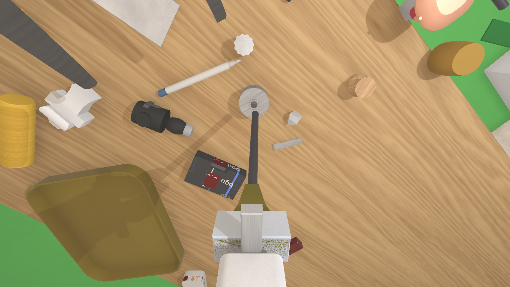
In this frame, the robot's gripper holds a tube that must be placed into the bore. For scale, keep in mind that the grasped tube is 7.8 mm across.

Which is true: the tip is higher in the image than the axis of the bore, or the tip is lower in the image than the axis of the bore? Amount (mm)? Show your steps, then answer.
Tip at [255, 113], bore at [253, 104]
Gap along the axis ≈ 21.5 mm
Pushed straight in, it lands at [255, 108]
Its miss has a component of 3.7 px down in the image
Scale that way ≈ 0.83 px/mm
Offset = 3.7 / 0.83 = 4.5 mm
Final answer: Lower, 4.5 mm
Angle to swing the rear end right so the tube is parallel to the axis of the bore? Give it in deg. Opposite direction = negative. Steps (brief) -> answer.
Tip at [255, 113]
50 mm back along its center line: [254, 145]
If it were straight, that would be at [255, 129]
The difference has a component of 1.8 px left
At about 1.11 px/mm, that's 1.8 / 1.11 = 1.6 mm
Its rear end leans asin(1.6 / 50) = 2° that way, so its tip points right
Final answer: +2
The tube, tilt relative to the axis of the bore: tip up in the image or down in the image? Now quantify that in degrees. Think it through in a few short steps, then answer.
Tip at [255, 113]
50 mm back along its center line: [254, 145]
If it were straight, that would be at [255, 129]
The difference has a component of 16.2 px down in the image
At about 1.03 px/mm, that's 16.2 / 1.03 = 15.7 mm
Its rear end leans asin(15.7 / 50) = 18° that way, so its tip points up in the image
Final answer: Up, 18 deg
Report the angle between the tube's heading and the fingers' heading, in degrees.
18 deg
